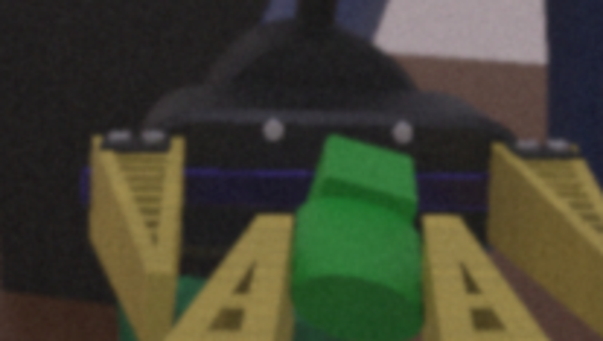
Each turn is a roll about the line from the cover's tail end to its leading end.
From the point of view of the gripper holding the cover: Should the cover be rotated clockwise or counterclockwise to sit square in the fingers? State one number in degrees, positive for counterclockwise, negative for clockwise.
16.5
